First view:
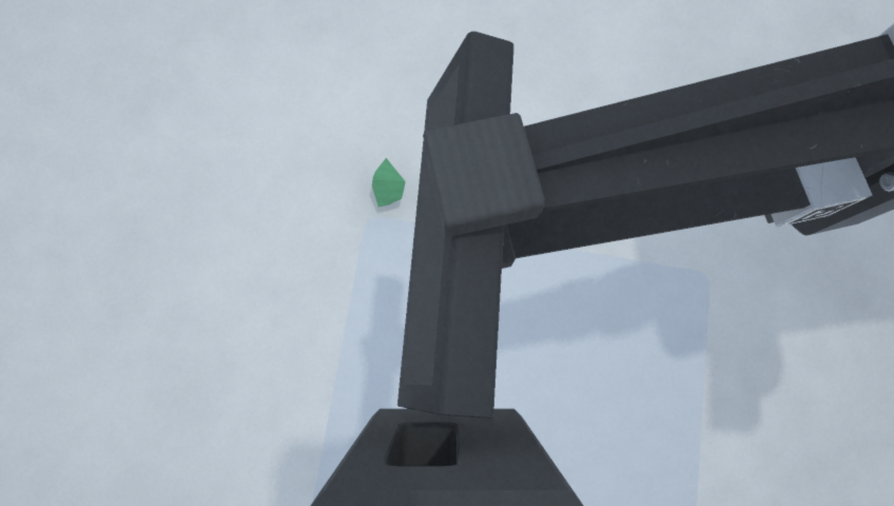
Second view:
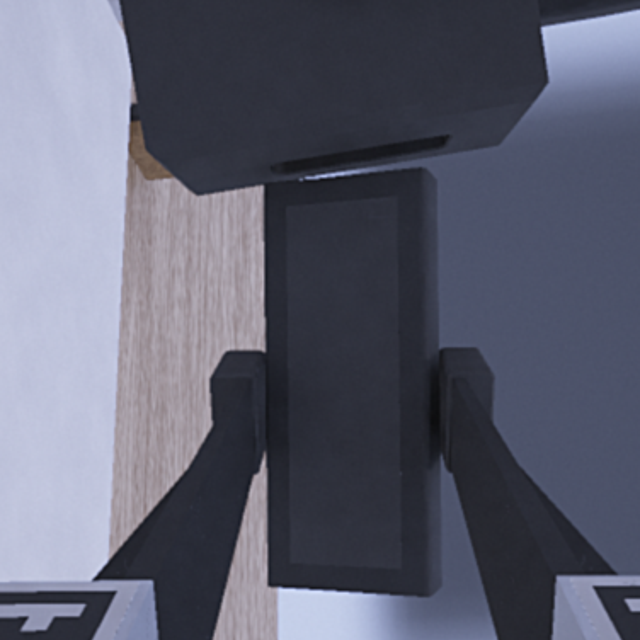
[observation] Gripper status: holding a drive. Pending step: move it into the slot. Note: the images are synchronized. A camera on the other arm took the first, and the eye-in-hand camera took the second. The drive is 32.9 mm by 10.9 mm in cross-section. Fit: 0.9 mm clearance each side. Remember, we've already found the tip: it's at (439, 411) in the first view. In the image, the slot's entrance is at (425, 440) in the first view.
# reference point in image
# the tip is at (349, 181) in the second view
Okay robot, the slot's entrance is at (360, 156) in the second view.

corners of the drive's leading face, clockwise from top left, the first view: (395, 406), (440, 409), (496, 419), (439, 415)
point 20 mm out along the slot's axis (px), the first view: (425, 338)
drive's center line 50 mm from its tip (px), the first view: (457, 184)
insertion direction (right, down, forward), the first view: [0.00, 0.99, -0.10]
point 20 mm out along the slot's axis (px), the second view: (377, 257)
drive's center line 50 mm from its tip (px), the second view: (352, 440)
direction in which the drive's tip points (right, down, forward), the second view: [-0.01, -1.00, 0.00]
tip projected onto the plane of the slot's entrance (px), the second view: (345, 155)
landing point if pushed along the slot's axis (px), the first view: (439, 436)
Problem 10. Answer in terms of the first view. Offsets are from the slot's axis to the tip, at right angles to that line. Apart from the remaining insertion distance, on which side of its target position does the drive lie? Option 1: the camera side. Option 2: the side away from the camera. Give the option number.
2
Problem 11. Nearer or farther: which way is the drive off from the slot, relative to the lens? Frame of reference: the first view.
Farther
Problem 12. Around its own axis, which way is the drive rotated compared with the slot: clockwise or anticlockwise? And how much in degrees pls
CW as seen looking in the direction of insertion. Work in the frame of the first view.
anticlockwise, 18°
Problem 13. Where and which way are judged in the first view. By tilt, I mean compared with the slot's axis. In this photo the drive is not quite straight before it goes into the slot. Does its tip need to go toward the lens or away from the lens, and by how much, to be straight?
Away from the lens, 9°
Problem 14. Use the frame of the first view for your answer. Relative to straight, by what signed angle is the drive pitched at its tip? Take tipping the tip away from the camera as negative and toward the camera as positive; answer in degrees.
+9°
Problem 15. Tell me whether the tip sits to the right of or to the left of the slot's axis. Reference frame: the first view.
right
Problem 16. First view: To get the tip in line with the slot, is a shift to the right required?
no
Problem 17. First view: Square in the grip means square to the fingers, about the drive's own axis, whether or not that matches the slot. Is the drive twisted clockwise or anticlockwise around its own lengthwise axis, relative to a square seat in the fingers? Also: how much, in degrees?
anticlockwise, 18°
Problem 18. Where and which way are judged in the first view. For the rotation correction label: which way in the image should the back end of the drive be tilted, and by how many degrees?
Left, 5°
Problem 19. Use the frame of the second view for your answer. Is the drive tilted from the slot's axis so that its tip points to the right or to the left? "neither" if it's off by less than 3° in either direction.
right
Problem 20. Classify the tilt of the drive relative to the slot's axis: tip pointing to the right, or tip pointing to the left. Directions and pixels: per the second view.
right
